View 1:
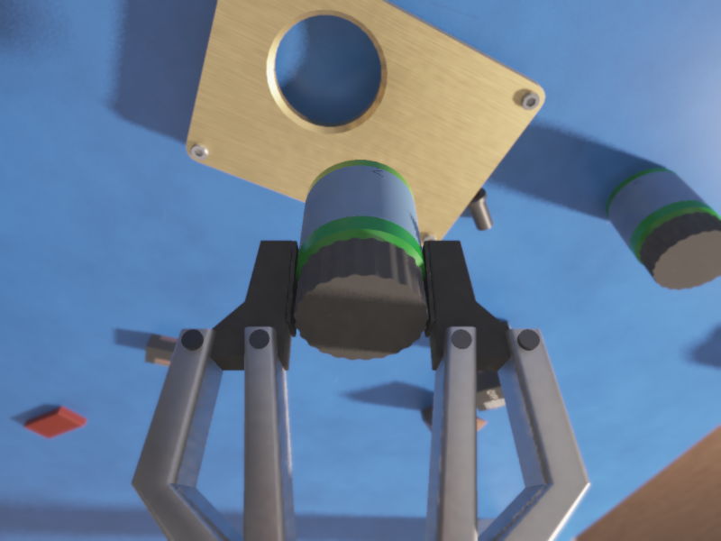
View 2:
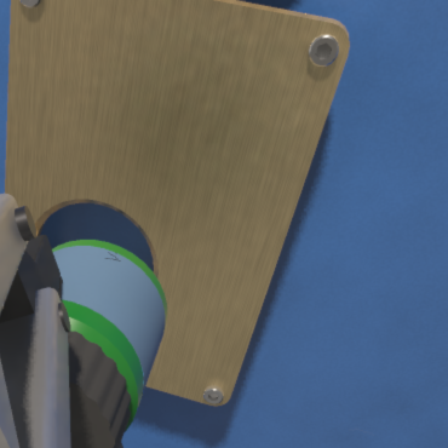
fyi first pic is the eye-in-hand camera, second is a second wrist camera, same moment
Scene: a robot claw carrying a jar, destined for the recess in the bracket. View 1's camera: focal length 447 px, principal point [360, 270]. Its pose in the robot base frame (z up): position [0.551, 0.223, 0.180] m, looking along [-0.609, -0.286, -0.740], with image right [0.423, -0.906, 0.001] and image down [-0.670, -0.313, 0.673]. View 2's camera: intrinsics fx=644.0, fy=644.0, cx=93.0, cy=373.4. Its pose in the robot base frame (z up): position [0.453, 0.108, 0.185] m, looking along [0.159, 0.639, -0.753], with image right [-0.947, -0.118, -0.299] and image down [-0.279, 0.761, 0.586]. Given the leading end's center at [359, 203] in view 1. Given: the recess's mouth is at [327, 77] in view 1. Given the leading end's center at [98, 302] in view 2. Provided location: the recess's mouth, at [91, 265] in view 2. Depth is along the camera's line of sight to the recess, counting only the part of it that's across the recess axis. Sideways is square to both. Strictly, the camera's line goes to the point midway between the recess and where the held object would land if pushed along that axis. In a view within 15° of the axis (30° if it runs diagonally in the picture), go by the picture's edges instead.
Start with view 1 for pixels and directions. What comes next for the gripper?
Swing the jar's rear end 2.1° toward the camera, pivoting on its leading end. Shift the jar 13.3 mm left and 20.4 mm toward the camera. Then push it straight in.
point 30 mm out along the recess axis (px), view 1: [322, 112]
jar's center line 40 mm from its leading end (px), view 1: [360, 300]
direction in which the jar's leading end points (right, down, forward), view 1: [-0.01, -0.70, 0.71]
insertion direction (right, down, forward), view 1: [0.00, -0.67, 0.74]
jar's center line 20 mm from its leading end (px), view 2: [72, 350]
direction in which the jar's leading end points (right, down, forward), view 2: [0.27, -0.58, 0.77]
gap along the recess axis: 47.6 mm
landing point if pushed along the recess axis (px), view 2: [147, 219]
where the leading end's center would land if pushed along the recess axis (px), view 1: [359, 134]
